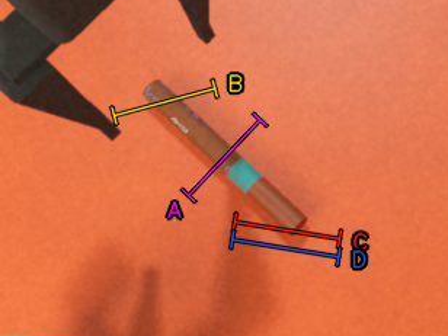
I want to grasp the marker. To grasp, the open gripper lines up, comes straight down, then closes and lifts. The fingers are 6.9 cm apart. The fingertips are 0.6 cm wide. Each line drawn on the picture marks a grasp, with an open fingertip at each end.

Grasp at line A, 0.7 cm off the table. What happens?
It's held firmly, and lifts cleanly.
